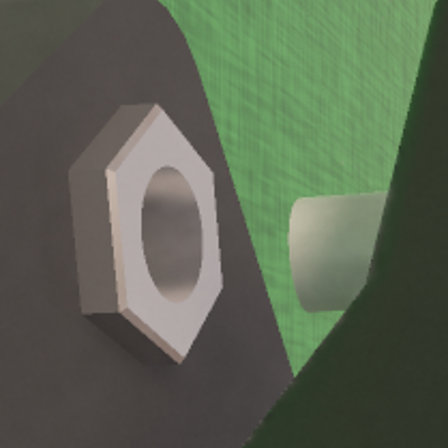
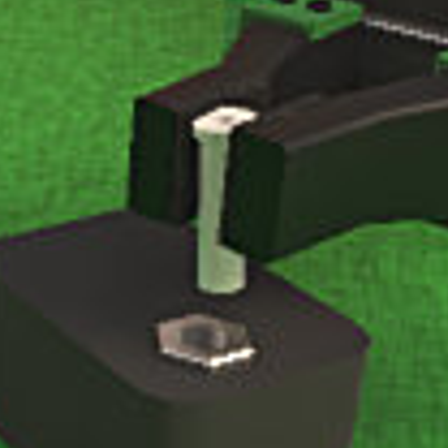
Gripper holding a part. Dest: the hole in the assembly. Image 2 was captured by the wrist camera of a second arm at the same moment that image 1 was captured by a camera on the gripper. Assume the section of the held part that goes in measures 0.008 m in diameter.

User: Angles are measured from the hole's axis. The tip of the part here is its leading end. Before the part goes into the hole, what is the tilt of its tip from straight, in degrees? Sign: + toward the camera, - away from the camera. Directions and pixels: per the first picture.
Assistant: +4°

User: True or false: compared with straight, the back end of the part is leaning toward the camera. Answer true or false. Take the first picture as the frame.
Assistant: false

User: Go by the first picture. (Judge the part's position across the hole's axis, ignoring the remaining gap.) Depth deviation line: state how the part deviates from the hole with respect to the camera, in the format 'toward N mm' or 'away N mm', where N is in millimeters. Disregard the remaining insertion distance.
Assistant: toward 2 mm

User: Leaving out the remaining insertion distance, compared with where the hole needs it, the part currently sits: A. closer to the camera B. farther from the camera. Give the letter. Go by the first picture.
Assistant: A
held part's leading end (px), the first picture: (305, 255)
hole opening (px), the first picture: (173, 234)
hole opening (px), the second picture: (203, 337)
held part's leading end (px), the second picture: (220, 282)
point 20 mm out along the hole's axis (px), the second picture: (214, 237)
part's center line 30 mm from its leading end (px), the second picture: (225, 124)
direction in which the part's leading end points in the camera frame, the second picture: [0.09, 0.85, 0.52]
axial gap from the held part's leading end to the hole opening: 10 mm
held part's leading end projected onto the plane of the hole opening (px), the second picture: (214, 332)
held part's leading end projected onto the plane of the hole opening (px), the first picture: (161, 263)

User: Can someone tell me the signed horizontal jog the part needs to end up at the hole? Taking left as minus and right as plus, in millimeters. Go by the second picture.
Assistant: -2 mm

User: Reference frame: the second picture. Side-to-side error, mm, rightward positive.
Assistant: 2 mm
